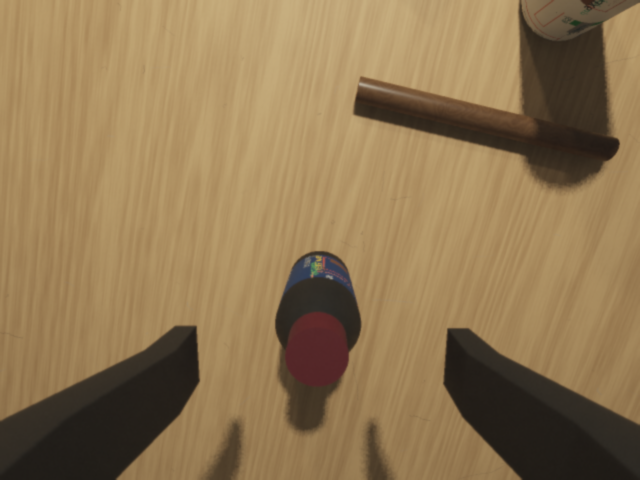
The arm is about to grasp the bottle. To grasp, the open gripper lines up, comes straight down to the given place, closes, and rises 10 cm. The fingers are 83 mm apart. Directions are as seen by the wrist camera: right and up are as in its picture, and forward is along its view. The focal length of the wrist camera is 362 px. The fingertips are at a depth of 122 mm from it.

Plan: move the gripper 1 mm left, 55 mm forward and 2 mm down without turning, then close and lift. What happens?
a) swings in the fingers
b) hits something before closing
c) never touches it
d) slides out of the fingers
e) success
e

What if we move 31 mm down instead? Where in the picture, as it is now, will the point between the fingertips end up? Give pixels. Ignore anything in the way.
[321, 446]

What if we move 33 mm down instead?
[321, 452]
